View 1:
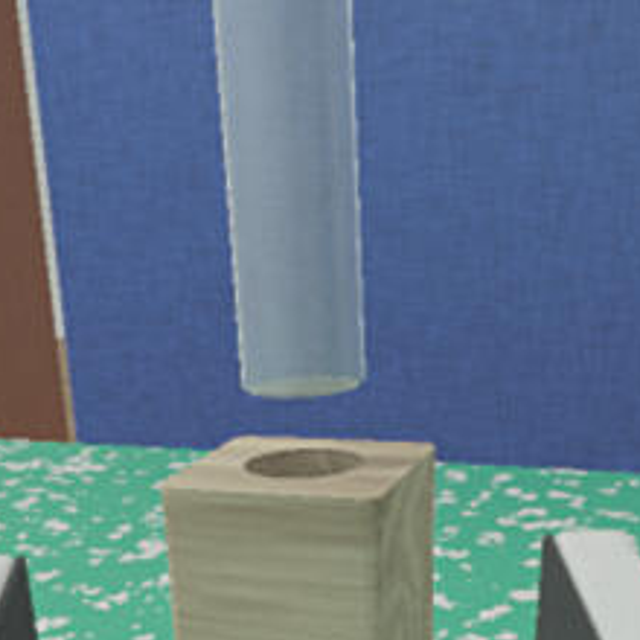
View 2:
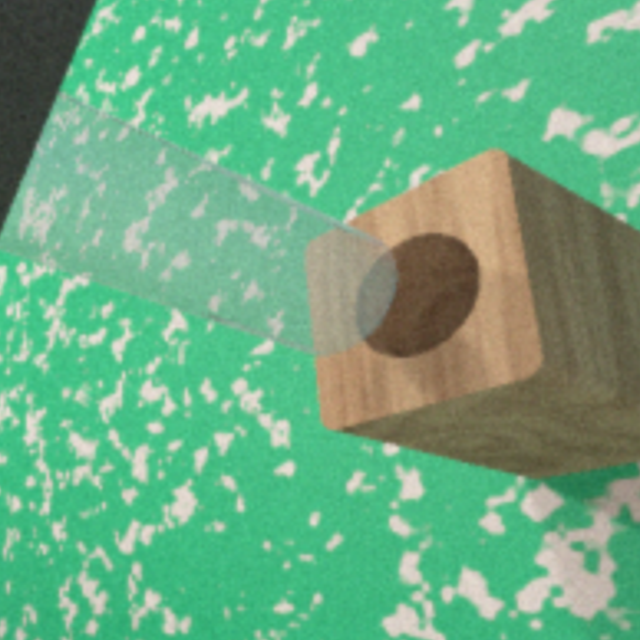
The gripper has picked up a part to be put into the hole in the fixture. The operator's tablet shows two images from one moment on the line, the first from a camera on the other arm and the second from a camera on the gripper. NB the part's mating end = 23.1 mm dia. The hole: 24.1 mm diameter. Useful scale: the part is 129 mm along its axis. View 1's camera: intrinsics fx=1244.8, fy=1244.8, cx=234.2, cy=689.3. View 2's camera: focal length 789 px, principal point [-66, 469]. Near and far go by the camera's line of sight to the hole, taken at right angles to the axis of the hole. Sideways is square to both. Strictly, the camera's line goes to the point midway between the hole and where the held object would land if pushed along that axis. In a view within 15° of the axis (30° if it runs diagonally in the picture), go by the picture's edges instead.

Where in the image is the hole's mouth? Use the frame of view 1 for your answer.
[303, 462]

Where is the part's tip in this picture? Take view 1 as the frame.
[303, 386]

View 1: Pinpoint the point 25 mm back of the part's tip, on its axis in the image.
[296, 246]

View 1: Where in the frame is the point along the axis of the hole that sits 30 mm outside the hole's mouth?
[297, 306]

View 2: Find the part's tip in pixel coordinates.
[339, 296]

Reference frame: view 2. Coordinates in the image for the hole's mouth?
[413, 295]

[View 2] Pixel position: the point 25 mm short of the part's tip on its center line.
[246, 259]

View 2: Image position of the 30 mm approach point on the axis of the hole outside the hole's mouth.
[309, 255]

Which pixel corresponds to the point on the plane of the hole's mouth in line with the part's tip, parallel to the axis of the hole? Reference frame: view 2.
[391, 315]

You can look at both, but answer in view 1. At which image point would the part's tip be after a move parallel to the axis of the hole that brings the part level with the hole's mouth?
[307, 469]

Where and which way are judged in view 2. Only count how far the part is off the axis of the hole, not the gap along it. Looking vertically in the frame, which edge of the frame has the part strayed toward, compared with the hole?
The bottom edge

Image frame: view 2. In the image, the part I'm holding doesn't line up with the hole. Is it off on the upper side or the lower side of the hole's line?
lower

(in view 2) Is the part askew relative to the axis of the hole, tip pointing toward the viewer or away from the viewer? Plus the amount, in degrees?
0.7° toward

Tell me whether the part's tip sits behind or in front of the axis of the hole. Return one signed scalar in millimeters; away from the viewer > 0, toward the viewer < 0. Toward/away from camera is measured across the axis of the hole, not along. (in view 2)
1.8

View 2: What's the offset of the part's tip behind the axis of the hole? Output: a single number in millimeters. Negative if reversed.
1.8
